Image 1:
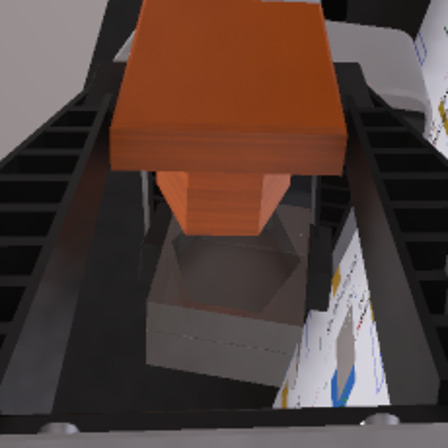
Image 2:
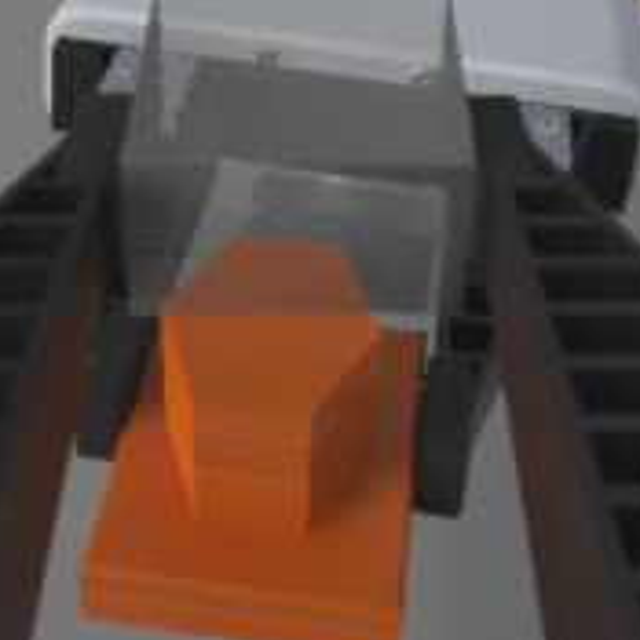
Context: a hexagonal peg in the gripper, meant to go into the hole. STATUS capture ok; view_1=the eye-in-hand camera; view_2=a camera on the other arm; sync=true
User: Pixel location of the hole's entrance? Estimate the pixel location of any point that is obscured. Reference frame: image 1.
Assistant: (235, 251)

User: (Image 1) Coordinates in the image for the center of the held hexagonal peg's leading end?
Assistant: (223, 184)

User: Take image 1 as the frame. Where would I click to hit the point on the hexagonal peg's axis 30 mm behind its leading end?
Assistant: (230, 85)

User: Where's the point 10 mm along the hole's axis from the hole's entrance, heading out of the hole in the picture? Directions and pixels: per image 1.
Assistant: (237, 224)

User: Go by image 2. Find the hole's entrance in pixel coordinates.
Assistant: (299, 201)

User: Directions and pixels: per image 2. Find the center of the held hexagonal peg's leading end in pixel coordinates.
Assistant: (270, 318)

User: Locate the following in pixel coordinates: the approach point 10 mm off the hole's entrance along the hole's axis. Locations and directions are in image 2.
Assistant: (297, 255)

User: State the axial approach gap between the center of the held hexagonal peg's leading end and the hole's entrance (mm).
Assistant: 30 mm

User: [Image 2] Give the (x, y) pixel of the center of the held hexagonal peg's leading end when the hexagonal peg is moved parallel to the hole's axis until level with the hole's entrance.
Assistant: (272, 164)

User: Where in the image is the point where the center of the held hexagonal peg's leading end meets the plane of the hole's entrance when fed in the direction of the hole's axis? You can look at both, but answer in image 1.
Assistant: (217, 270)

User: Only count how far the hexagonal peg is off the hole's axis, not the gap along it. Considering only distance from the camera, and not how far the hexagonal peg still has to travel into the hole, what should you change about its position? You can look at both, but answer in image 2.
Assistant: Move it closer to the camera

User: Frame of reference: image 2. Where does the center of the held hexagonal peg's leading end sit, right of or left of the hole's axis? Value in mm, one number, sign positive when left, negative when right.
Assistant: 4

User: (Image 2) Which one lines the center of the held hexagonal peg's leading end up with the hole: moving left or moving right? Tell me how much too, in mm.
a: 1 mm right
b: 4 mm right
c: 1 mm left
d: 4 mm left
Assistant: b

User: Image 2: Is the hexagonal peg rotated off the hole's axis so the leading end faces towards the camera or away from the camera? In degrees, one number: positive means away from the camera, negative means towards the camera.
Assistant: 0

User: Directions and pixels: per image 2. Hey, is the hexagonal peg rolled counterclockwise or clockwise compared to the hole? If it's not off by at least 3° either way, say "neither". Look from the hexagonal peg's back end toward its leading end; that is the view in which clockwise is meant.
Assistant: counterclockwise
